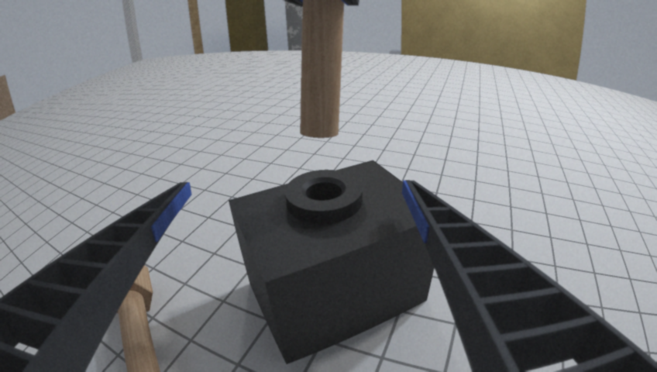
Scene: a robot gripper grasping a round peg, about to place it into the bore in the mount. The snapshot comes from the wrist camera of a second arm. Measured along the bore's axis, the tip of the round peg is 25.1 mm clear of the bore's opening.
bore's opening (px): [323, 188]
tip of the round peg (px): [319, 133]
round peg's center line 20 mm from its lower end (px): [320, 80]
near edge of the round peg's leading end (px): [319, 138]
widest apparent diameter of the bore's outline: 37 px
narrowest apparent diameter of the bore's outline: 19 px
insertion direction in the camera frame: [0.04, 0.85, 0.52]
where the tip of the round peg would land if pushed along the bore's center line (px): [322, 189]
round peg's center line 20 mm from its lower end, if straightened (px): [316, 82]
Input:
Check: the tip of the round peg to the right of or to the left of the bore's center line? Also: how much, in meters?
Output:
left, 0.0004 m
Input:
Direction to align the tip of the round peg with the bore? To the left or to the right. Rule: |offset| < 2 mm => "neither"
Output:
neither
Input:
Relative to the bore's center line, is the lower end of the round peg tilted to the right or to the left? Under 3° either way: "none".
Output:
left
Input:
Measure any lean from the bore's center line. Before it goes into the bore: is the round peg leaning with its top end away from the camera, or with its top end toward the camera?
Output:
away
